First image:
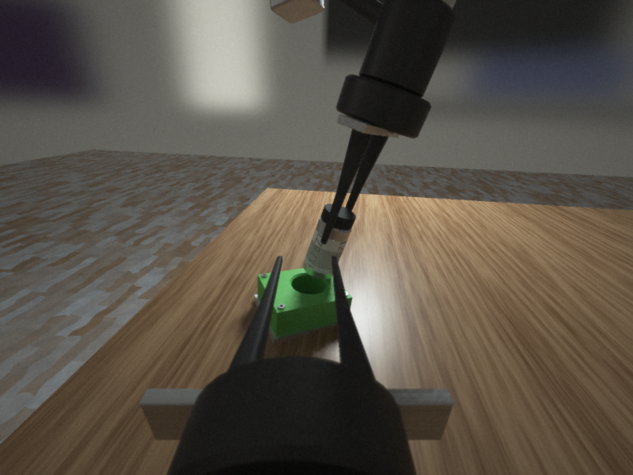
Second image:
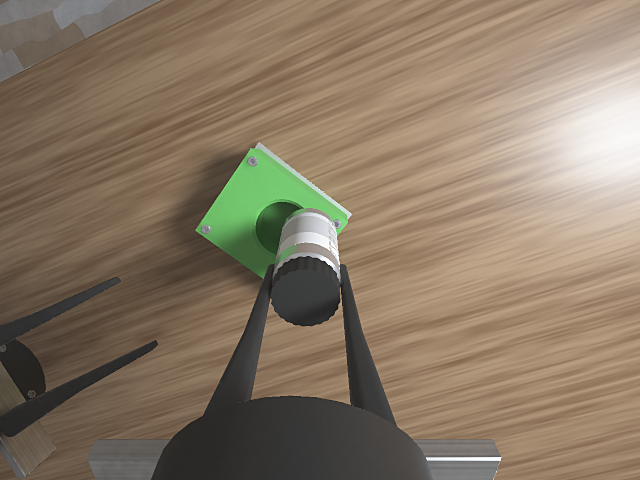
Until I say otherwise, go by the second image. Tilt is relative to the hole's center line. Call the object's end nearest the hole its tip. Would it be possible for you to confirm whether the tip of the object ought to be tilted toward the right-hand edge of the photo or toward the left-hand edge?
It ought to be tilted toward the right-hand edge.
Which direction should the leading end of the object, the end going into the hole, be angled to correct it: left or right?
right
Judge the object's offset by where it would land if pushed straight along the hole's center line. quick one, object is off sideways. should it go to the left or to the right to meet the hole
to the left
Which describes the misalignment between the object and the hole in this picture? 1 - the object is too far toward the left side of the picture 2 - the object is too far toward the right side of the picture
2
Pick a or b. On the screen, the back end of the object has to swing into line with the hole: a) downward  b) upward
b
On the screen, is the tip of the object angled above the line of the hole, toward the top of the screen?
Yes
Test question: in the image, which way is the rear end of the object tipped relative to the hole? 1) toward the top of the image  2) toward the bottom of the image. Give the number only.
2
